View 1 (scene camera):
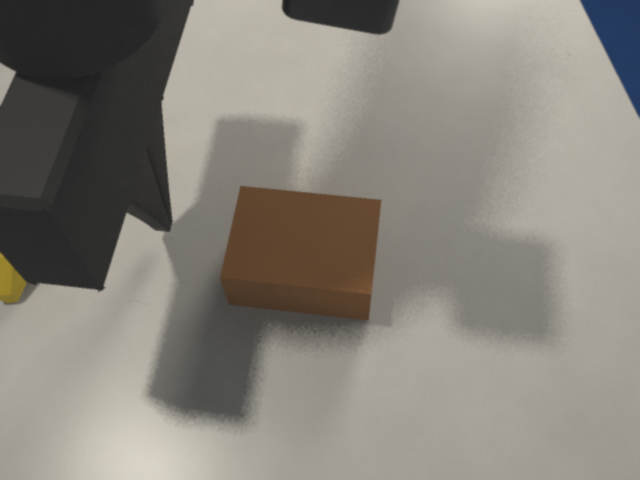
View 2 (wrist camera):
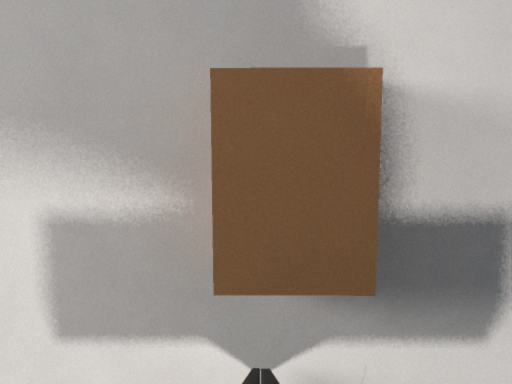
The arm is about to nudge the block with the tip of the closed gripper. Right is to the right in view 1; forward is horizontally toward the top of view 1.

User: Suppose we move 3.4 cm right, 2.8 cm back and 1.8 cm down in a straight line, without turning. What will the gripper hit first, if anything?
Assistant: The table
